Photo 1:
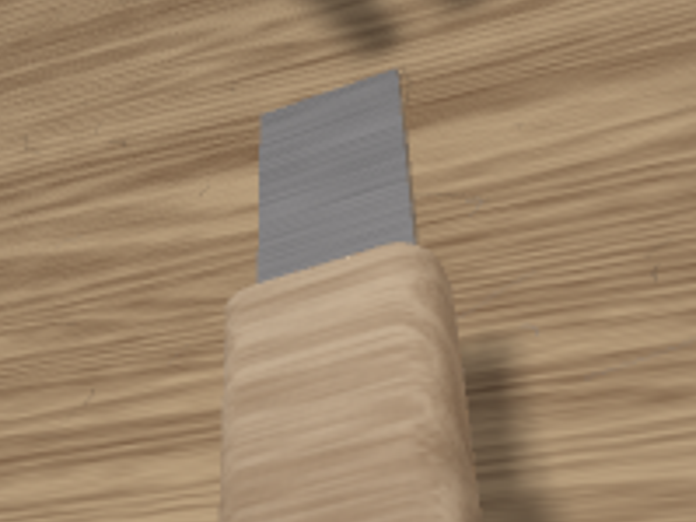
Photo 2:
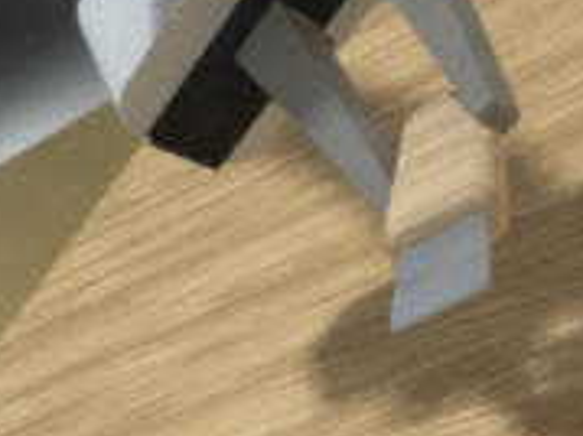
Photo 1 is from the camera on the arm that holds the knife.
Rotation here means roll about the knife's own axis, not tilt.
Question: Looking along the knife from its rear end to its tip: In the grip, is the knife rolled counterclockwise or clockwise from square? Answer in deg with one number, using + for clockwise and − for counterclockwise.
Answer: -21
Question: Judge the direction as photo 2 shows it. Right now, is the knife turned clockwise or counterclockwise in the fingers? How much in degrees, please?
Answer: clockwise, 21 deg
